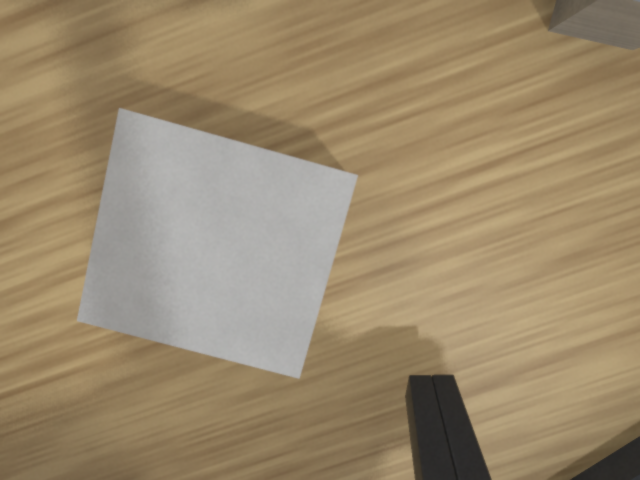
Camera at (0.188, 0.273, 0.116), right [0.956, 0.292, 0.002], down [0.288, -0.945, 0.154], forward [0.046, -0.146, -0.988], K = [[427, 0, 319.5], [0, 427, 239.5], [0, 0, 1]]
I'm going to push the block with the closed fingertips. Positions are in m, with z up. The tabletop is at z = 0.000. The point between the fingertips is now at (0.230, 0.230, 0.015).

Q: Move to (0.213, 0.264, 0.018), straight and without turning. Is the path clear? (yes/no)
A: yes
